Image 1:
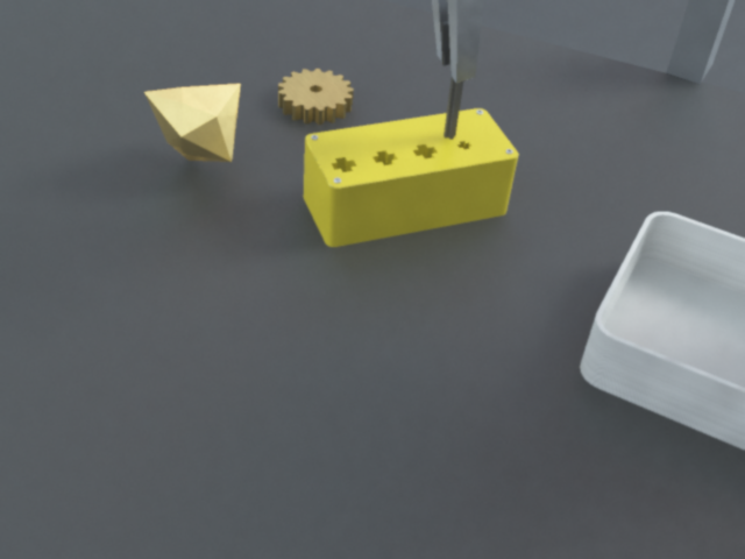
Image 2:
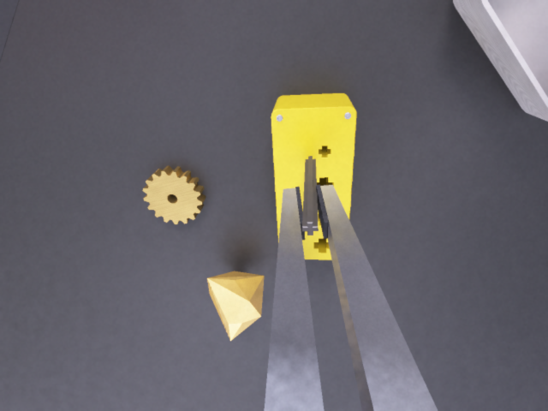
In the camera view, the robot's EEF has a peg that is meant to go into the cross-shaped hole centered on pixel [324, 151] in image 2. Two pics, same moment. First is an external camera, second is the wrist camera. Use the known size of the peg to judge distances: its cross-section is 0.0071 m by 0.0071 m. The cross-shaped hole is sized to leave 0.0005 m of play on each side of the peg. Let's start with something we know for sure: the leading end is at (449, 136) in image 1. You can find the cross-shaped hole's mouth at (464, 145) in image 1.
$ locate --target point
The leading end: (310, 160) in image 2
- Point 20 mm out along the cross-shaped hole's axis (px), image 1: (468, 117)
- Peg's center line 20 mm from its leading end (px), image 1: (453, 108)
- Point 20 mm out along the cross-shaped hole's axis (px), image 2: (326, 163)
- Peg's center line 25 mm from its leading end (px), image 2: (310, 176)
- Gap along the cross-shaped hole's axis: 1 mm
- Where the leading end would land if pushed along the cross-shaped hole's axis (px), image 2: (310, 160)
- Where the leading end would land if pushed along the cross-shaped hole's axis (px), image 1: (449, 137)
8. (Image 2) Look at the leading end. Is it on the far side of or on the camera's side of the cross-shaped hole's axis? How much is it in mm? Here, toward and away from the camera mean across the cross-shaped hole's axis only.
5 mm to the far side
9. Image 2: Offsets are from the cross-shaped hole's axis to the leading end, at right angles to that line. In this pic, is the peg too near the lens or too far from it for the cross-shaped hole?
Too far
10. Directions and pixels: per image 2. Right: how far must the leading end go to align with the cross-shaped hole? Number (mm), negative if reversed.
+10
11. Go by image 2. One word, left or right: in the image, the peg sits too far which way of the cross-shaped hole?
left
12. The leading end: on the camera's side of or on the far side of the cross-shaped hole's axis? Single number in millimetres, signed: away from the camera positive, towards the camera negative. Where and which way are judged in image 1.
+5
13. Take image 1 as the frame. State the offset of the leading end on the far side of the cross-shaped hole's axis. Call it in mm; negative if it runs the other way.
+5
